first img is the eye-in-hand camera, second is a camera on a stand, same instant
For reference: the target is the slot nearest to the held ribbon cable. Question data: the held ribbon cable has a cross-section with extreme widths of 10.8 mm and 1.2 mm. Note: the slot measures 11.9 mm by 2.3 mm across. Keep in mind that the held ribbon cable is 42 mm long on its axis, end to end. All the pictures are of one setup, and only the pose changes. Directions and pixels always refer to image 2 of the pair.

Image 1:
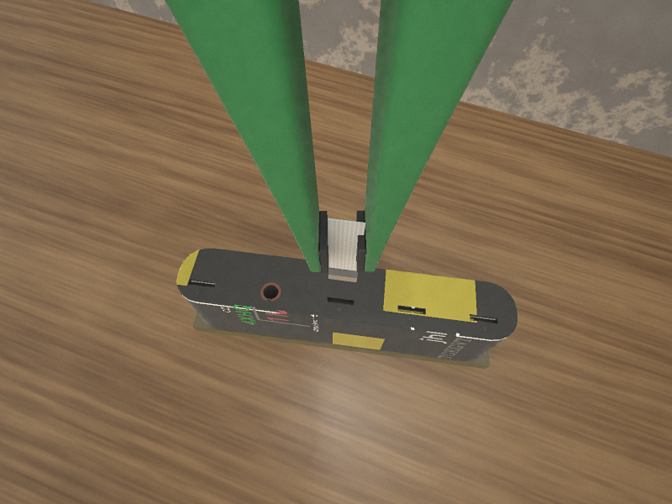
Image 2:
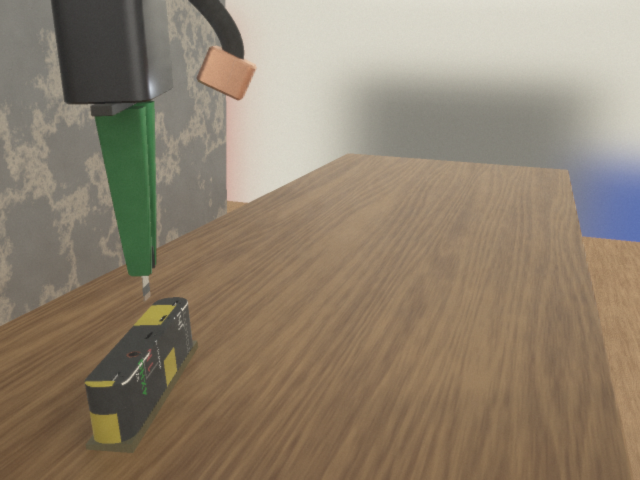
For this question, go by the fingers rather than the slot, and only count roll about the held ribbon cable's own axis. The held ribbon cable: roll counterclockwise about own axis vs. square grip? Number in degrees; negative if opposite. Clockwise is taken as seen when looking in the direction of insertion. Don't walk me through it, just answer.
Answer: -8
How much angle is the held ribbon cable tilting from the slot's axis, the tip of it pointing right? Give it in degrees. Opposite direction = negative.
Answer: -2
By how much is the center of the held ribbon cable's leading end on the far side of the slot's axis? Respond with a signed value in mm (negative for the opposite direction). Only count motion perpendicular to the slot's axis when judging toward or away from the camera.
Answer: -0.6
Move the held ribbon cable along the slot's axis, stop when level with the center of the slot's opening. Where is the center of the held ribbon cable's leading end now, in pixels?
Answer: x=152, y=335
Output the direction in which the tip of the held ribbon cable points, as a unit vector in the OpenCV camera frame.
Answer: [0.02, 0.96, 0.27]

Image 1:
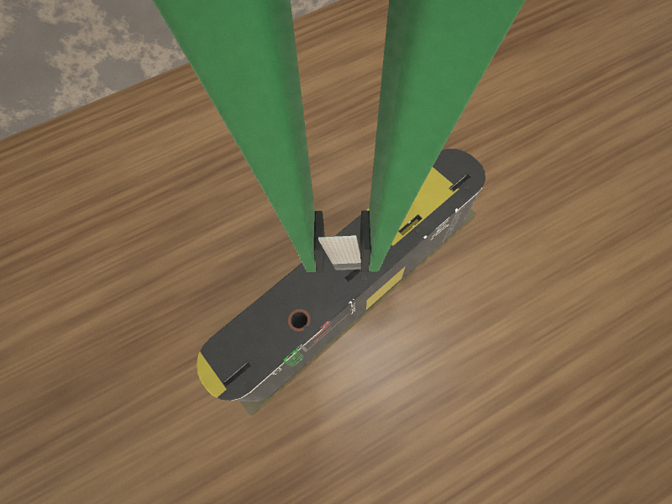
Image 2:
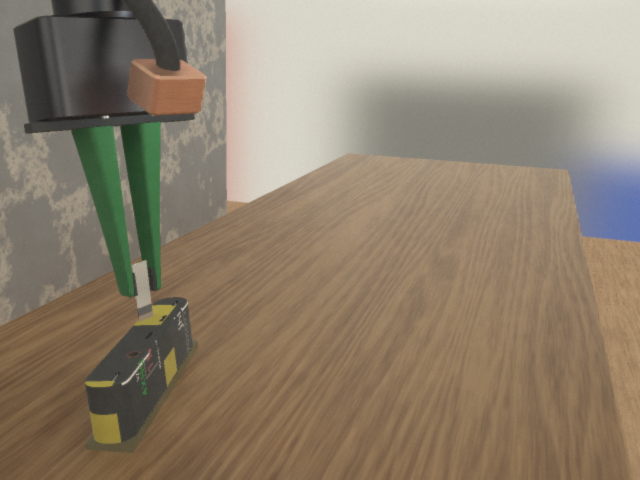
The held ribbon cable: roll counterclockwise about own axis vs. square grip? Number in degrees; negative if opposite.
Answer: 1
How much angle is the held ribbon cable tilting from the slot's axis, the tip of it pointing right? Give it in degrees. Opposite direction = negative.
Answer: -1
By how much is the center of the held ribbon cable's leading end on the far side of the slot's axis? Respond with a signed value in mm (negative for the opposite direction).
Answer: -4.7
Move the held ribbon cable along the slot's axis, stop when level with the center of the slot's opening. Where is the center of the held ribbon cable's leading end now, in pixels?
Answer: x=148, y=337
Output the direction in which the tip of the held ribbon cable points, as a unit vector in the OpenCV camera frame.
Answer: [0.01, 0.92, 0.39]
